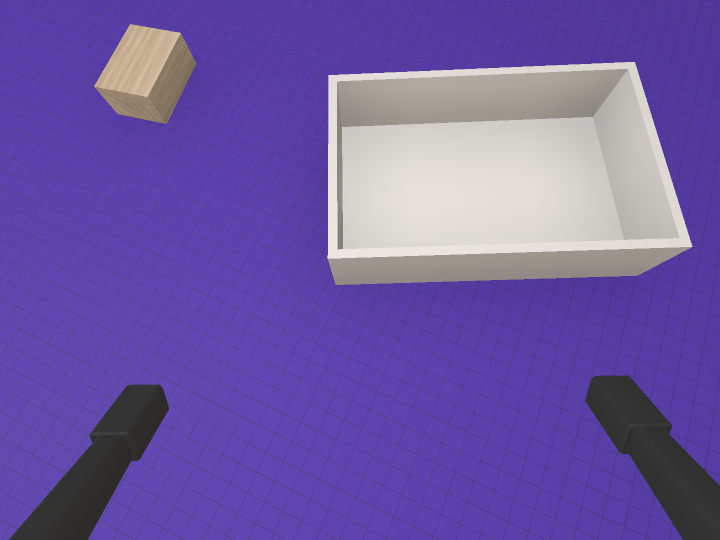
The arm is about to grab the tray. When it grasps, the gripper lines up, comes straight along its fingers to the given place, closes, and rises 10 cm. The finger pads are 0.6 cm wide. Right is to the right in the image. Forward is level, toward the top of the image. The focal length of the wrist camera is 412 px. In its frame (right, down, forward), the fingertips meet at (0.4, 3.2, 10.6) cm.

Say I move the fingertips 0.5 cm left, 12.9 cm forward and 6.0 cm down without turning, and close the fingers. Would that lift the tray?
Yes.

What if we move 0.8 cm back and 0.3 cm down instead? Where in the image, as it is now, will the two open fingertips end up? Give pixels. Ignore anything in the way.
(167, 431) and (587, 424)

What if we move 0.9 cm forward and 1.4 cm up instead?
(143, 352) and (608, 342)

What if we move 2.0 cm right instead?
(242, 396) and (667, 388)

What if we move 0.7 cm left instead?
(138, 396) and (557, 389)

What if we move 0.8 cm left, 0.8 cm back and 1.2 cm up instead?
(100, 429) and (581, 421)

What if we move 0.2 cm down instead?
(171, 397) and (582, 389)
